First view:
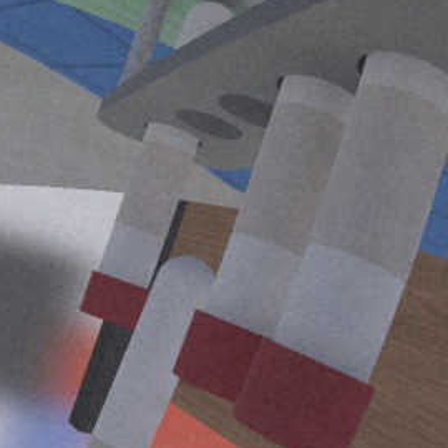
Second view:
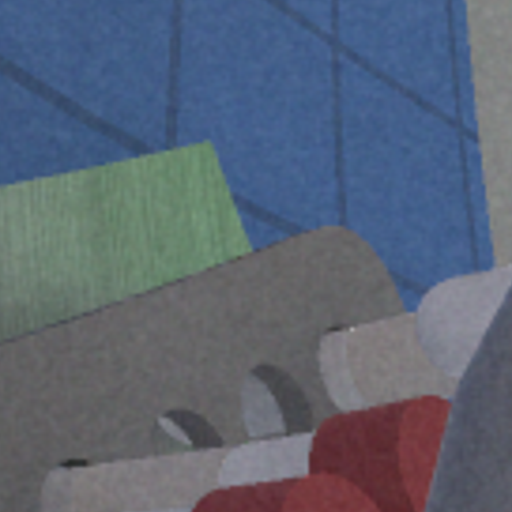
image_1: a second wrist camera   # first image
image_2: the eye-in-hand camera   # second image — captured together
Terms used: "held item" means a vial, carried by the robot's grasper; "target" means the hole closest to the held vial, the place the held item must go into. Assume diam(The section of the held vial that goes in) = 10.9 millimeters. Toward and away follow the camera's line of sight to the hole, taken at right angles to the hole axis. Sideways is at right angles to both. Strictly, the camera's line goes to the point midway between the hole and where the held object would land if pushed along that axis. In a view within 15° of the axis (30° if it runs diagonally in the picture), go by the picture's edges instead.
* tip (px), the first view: (196, 258)
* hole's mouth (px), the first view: (209, 124)
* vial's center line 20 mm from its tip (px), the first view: (155, 359)
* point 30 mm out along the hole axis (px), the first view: (156, 275)
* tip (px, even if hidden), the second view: (426, 335)
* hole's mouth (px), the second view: (279, 416)
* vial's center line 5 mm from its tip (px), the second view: (466, 328)
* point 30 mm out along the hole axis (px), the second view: (498, 369)
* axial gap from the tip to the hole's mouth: 24.5 mm
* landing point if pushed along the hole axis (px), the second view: (251, 375)
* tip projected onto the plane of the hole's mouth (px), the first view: (238, 136)
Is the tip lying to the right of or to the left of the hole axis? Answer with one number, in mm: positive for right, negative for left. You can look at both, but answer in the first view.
5.7
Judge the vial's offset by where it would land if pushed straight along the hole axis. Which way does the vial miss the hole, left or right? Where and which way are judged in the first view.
right
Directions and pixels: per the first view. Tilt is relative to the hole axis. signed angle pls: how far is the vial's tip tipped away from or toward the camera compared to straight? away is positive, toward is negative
+3°
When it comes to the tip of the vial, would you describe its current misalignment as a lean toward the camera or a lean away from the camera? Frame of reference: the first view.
Away
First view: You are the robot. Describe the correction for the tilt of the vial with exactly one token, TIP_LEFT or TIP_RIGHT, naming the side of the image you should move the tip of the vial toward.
TIP_LEFT
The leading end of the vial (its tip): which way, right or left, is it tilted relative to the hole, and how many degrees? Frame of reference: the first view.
Right, 2°
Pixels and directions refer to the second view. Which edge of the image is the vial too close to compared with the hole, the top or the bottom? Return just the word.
top
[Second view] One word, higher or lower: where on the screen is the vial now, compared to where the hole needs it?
higher
